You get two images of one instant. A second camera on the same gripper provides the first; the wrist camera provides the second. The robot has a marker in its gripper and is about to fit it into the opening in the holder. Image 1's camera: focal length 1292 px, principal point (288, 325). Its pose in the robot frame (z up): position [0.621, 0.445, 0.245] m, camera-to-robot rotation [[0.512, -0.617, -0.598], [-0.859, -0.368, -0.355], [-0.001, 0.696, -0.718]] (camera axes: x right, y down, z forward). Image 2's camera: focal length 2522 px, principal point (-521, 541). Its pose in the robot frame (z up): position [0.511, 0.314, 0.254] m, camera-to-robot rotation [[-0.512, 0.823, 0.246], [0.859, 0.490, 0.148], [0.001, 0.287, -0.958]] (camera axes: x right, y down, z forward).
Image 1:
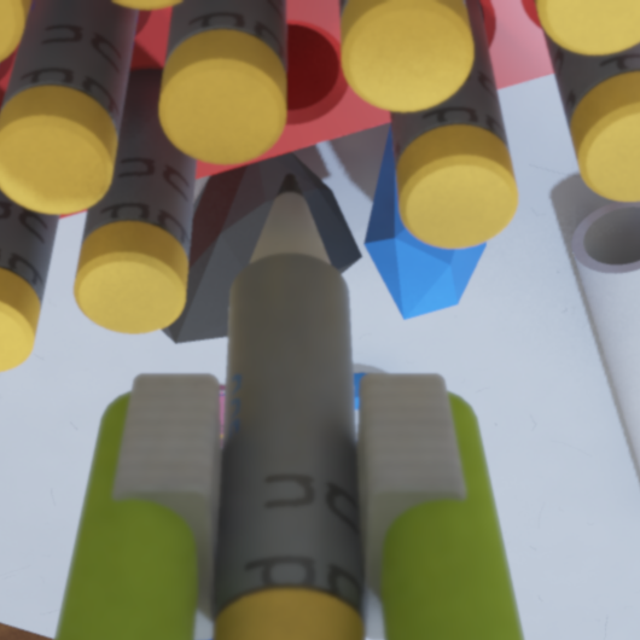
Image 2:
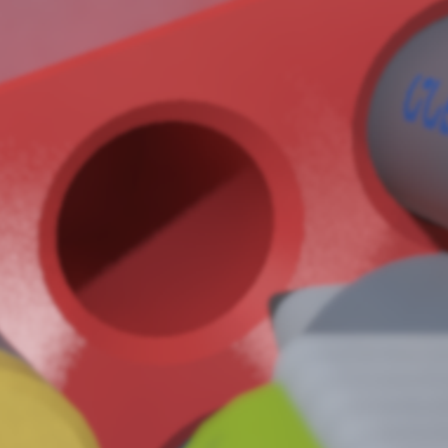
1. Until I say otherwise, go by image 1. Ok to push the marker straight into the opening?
Yes. It's lined up and straight, so slide it straight in.

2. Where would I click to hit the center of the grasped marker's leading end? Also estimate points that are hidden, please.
(290, 177)

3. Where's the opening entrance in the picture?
(288, 74)

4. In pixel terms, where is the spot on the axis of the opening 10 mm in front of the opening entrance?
(288, 106)

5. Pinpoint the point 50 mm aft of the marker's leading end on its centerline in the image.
(289, 410)

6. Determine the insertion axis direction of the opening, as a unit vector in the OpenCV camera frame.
[0.00, -0.70, 0.72]

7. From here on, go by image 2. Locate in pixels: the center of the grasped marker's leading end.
(279, 303)

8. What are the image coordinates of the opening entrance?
(170, 234)

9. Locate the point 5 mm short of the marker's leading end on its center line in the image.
(301, 318)

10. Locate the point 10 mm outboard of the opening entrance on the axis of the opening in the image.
(204, 256)

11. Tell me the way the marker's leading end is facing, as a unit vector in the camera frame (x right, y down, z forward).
[0.00, -0.29, 0.96]

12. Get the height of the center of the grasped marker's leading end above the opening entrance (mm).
29.5 mm

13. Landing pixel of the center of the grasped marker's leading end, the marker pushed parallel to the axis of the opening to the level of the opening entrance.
(168, 232)

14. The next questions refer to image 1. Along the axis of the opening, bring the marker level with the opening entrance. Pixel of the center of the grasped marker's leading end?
(290, 74)

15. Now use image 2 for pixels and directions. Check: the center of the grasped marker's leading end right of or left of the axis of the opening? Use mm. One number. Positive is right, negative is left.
-0.2

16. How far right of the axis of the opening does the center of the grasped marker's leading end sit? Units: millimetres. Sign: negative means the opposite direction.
-0.2
